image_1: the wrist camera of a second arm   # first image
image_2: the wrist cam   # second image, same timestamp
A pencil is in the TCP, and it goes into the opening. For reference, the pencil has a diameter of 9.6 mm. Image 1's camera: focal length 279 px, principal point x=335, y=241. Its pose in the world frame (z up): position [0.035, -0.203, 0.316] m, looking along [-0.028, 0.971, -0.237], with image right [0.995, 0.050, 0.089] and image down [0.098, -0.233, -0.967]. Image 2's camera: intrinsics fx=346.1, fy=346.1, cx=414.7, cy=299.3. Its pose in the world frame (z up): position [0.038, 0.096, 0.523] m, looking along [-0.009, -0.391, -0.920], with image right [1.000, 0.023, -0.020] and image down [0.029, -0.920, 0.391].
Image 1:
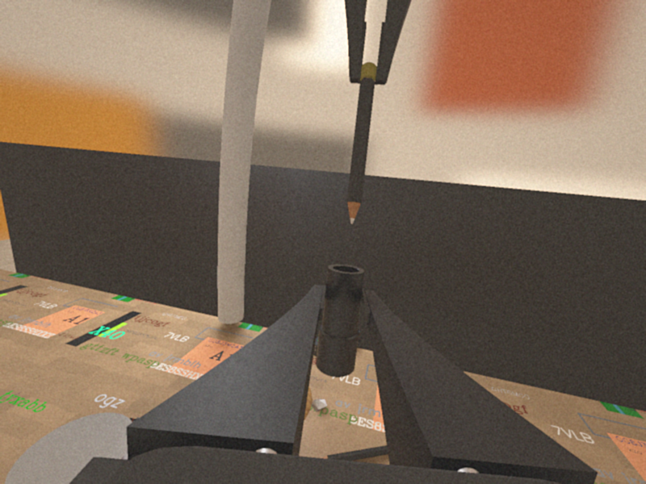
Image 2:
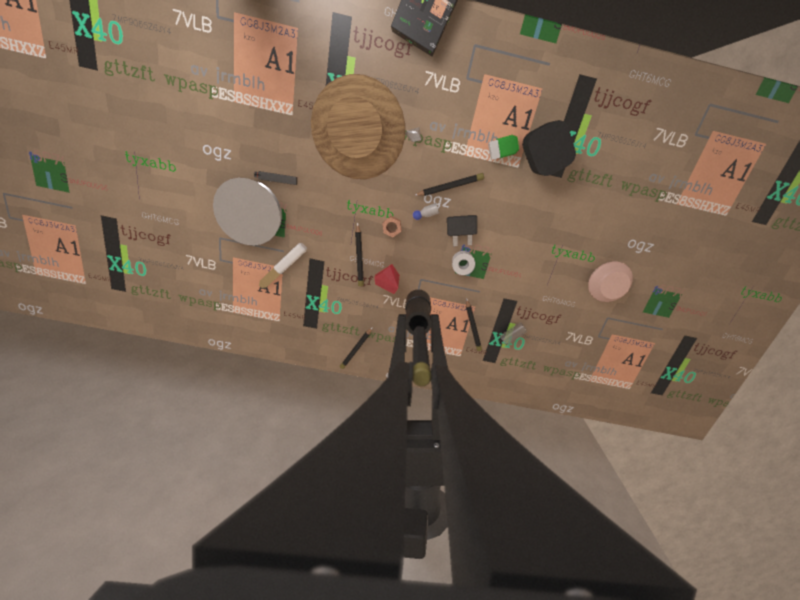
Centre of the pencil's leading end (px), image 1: x=351, y=223
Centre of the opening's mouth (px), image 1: x=346, y=268
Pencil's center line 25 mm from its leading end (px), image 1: x=356, y=184
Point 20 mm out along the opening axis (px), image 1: x=349, y=236
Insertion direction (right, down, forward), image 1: [-0.11, 0.98, 0.14]
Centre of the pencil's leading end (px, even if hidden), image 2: x=419, y=327
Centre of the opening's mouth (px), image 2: x=418, y=324
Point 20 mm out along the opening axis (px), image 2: x=418, y=333
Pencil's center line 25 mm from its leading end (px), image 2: x=419, y=336
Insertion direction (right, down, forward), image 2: [0.01, -0.30, 0.95]
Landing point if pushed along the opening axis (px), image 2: x=419, y=315
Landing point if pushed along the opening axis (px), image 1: x=346, y=266
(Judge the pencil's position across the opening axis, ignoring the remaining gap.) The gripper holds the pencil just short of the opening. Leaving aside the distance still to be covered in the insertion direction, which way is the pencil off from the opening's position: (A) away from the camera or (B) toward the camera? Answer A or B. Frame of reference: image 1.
A
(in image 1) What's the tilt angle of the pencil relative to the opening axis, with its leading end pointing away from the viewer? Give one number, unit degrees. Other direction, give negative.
-8
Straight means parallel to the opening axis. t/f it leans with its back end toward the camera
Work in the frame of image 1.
false
